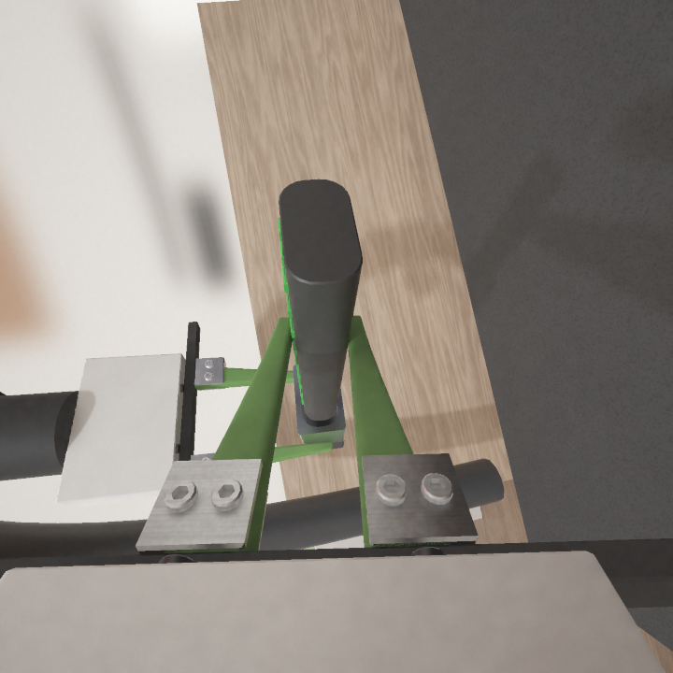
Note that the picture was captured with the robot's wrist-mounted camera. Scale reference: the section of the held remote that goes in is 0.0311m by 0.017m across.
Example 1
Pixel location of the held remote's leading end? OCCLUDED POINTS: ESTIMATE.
(318, 391)

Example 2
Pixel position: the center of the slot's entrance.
(318, 395)

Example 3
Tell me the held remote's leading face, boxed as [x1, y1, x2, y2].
[302, 365, 335, 420]

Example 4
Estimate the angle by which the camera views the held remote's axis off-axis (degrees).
18 degrees

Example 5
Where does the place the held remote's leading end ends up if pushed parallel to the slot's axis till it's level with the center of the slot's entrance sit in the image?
(319, 394)

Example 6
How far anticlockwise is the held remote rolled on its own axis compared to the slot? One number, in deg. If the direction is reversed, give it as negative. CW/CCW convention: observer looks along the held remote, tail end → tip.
1

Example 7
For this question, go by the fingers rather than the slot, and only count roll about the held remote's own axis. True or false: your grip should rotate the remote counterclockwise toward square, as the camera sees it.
False

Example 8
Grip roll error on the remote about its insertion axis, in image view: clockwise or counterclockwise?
counterclockwise

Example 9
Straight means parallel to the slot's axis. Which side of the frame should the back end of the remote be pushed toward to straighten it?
Left

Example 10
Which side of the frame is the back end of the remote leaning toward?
Right
